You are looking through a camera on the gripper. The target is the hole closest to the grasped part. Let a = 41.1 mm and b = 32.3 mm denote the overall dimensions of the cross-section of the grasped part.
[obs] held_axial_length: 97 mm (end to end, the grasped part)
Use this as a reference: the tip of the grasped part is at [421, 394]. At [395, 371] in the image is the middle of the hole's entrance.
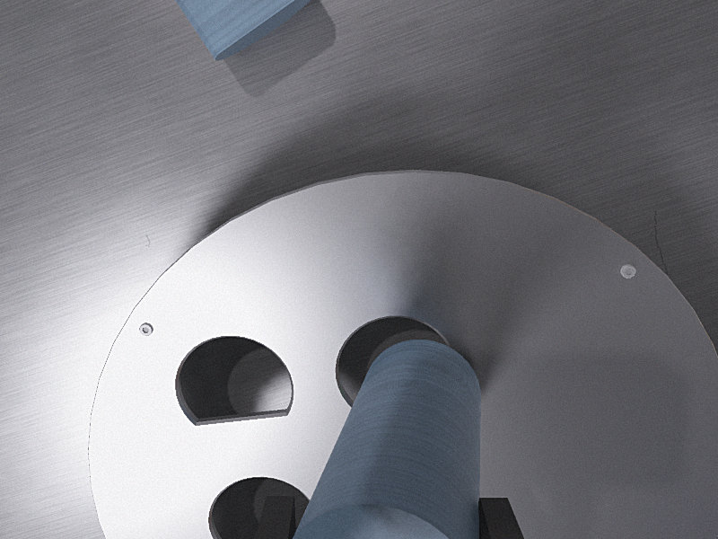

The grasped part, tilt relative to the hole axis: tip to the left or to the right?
right
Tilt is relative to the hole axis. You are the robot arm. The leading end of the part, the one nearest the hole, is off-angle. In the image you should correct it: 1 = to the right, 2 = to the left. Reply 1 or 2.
2
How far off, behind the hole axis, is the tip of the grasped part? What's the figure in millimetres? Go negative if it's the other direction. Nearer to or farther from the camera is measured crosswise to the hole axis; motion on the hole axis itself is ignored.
7.2
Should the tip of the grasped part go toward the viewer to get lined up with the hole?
yes
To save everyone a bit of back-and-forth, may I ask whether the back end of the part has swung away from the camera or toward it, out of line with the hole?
Toward
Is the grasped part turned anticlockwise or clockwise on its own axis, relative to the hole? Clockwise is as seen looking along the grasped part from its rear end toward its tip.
clockwise
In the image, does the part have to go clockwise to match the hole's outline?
No.
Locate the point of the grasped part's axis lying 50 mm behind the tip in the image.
[404, 471]
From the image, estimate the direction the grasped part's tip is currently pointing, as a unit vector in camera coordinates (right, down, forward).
[0.20, -0.22, 0.96]
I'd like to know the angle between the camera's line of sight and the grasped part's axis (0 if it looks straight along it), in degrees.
25.3 degrees
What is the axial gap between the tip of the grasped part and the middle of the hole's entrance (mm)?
5.3 mm
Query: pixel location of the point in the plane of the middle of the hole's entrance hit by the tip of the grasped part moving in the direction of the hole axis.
[420, 387]
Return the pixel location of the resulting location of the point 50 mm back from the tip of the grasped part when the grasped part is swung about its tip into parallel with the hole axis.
[435, 485]
